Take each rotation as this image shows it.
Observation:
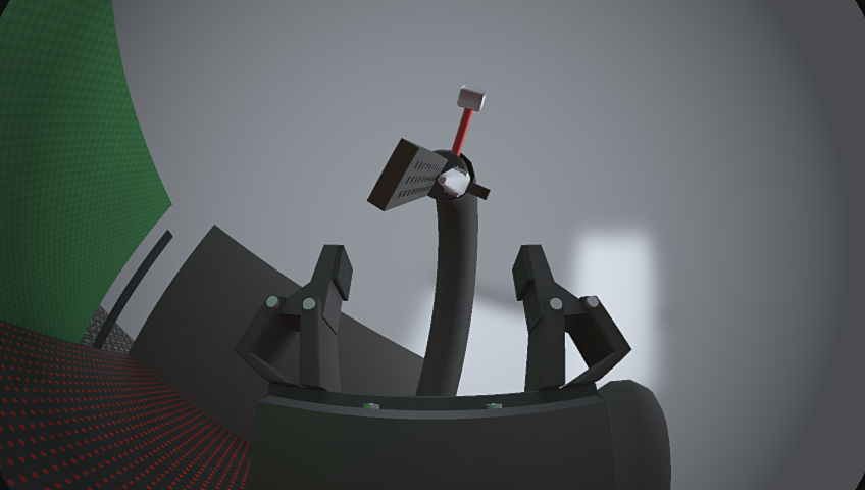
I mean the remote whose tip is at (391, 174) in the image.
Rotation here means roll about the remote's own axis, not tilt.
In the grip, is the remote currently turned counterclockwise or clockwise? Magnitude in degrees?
clockwise, 9°
